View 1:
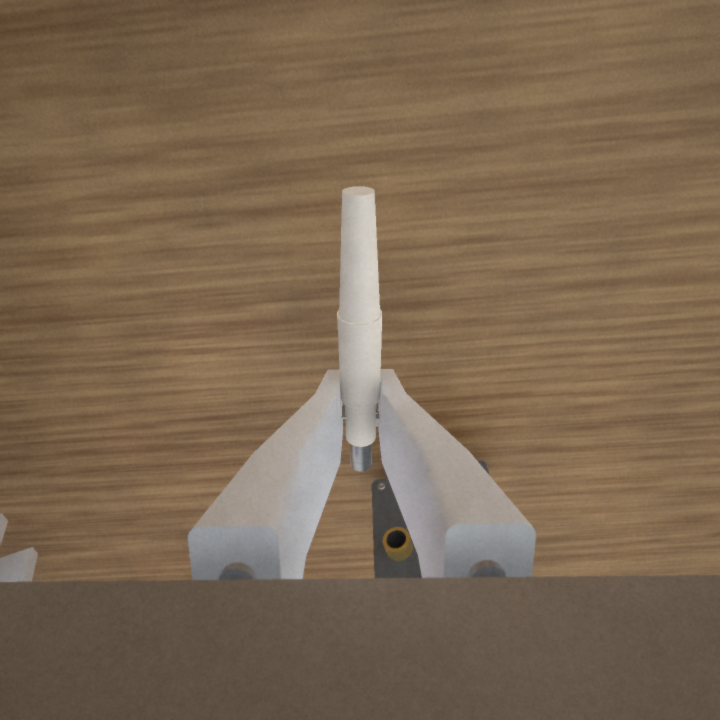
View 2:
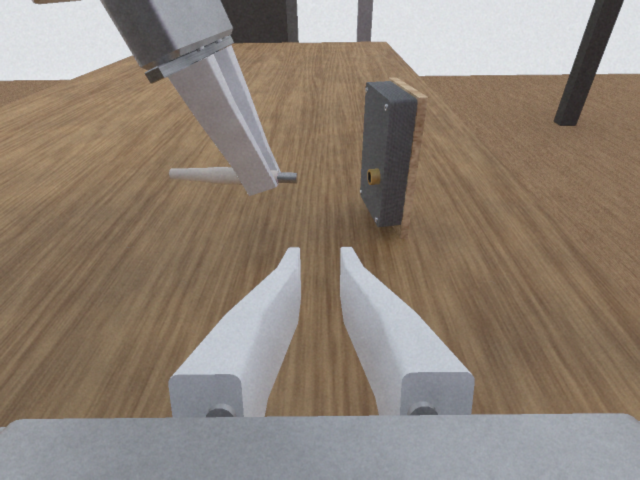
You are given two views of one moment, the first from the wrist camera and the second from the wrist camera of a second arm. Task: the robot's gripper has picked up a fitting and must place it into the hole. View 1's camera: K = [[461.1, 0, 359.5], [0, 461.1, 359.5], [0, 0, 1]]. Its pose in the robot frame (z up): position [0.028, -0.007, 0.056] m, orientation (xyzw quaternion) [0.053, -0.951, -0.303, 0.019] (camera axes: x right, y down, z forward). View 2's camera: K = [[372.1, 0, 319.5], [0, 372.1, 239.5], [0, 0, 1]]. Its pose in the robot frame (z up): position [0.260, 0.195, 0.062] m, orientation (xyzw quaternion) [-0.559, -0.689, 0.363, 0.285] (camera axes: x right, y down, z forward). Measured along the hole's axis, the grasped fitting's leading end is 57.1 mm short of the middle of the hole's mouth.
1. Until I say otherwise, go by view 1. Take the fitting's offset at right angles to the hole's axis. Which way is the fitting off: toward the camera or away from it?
Toward the camera, 4.5 mm.

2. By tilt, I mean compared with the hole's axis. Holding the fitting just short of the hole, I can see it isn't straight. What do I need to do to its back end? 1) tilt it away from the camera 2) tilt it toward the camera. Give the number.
1

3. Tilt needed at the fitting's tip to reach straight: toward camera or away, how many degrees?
Toward, 5°

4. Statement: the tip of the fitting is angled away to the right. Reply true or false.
false

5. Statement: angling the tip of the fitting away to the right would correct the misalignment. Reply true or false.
true

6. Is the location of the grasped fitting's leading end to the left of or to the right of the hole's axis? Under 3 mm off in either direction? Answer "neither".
neither

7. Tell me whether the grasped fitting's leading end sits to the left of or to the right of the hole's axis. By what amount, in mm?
1.8 mm left
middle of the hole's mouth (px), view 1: (396, 539)
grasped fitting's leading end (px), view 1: (361, 463)
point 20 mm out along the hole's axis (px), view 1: (385, 512)
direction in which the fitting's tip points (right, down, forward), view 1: [0.01, 0.81, 0.58]
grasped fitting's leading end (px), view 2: (296, 178)
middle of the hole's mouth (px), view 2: (369, 177)
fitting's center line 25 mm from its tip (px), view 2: (264, 177)
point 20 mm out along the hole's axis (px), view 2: (344, 179)
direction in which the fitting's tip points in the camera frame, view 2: [1.00, 0.05, -0.08]
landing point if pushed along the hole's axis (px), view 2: (370, 171)
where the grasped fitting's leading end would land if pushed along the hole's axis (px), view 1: (395, 549)
